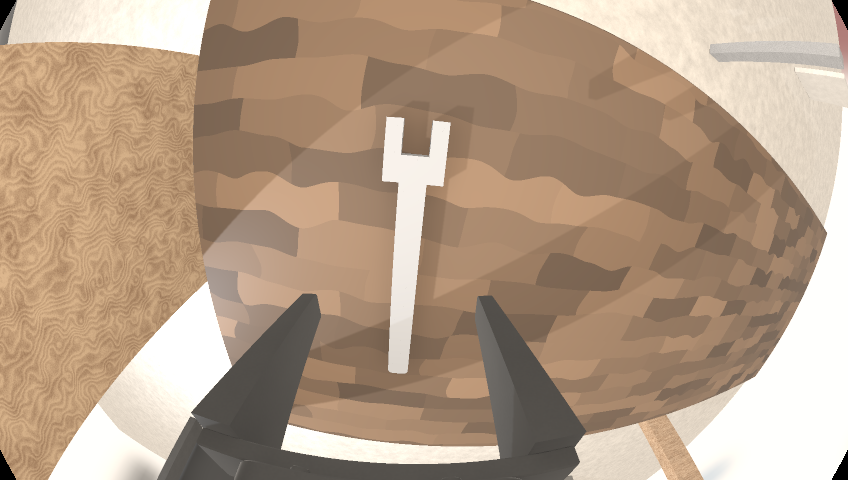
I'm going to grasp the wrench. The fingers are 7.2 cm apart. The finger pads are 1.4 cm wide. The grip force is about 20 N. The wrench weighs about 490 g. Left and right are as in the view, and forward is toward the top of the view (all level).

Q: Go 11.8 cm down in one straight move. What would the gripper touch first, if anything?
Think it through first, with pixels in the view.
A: Path of the gripper's tip: [395, 307] to [406, 220]
Height above the table: 11.0 cm to -0.8 cm
After 11.0 cm, a finger hits the table at [458, 217].
Answer: The table
